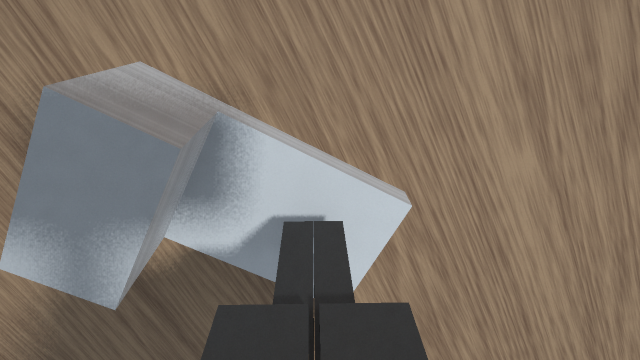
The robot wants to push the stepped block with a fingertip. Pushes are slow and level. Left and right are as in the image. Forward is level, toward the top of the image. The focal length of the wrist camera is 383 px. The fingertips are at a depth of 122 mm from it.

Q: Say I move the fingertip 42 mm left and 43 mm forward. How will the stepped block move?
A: It slides, and turns counterclockwise by about 30° (seen from above).

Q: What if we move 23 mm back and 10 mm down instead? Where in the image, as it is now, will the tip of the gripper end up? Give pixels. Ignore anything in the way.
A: (313, 289)

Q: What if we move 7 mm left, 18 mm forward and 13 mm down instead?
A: (292, 183)
